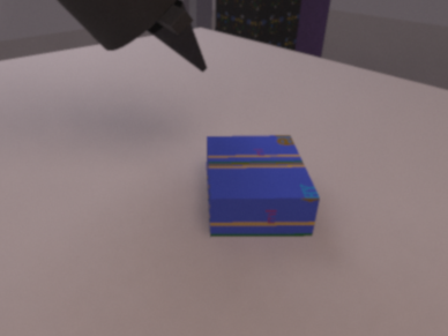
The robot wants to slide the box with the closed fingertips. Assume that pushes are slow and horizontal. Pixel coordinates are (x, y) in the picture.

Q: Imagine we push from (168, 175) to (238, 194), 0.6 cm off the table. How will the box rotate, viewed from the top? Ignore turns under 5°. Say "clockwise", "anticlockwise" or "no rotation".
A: anticlockwise
